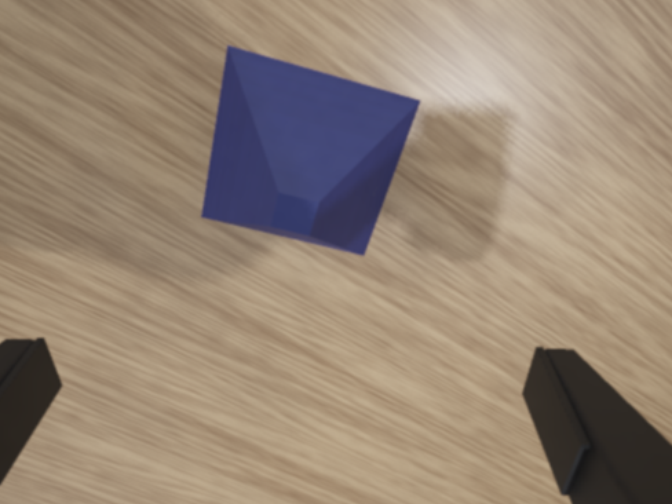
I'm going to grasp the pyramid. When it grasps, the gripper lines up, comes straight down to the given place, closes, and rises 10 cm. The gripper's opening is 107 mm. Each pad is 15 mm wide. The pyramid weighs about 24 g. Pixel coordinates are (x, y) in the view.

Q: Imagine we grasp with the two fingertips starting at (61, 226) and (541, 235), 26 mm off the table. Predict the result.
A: It slips out of the fingers as they lift.
